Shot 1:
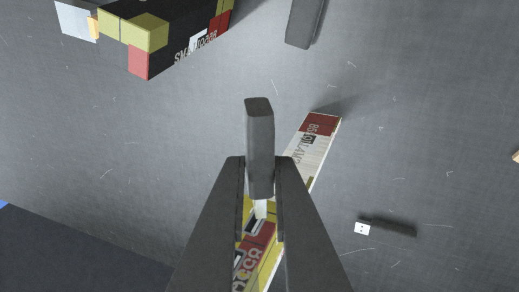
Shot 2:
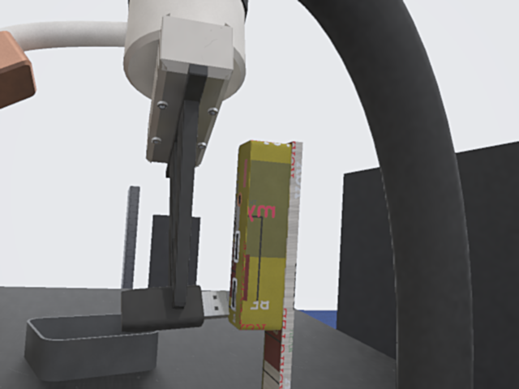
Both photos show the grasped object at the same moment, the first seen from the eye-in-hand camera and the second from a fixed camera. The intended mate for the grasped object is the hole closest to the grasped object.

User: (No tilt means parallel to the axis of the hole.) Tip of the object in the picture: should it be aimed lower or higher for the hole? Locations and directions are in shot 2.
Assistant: lower
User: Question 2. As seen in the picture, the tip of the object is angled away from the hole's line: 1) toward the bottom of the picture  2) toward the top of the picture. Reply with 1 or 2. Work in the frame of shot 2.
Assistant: 2
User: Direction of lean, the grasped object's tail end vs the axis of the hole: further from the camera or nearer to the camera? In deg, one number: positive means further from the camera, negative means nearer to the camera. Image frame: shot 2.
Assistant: 1
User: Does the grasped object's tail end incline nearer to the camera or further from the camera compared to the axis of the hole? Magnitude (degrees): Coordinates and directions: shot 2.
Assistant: Further, 1°
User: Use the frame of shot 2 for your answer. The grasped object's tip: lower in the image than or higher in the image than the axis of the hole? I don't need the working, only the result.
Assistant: Lower
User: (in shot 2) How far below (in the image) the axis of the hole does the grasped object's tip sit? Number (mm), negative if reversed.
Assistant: 4.5
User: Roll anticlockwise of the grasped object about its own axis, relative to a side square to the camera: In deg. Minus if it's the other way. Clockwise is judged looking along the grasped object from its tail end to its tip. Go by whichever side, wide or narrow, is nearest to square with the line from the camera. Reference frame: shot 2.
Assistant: 20
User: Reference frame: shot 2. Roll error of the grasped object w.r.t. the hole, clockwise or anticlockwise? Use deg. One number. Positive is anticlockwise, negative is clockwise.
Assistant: 31
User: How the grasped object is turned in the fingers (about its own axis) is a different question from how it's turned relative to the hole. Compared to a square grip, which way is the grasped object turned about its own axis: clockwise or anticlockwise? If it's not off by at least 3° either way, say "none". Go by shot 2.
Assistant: Anticlockwise
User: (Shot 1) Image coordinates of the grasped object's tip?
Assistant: (259, 209)
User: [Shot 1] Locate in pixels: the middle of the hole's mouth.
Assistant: (255, 221)
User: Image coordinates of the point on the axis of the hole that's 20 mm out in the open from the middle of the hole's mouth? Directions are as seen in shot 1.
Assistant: (252, 185)
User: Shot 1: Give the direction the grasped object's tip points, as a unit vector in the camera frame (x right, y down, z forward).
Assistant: [0.01, 0.86, 0.51]
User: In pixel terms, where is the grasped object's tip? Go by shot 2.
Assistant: (226, 303)
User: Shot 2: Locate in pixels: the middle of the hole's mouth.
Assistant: (234, 294)
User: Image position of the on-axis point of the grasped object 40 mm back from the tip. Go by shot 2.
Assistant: (138, 310)
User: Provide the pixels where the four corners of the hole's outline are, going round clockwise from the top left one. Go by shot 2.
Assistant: (233, 280), (236, 281), (234, 308), (231, 306)
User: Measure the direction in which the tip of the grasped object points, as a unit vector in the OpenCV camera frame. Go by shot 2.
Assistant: [0.95, 0.00, 0.30]
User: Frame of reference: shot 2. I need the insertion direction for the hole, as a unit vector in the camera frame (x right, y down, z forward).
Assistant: [0.95, 0.07, 0.31]
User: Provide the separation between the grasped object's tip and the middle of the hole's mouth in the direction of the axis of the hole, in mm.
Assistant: 3.1 mm
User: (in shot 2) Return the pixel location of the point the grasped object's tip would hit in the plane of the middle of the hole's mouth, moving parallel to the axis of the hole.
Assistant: (233, 303)
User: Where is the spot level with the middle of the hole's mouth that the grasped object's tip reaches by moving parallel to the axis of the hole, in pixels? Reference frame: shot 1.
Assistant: (259, 214)
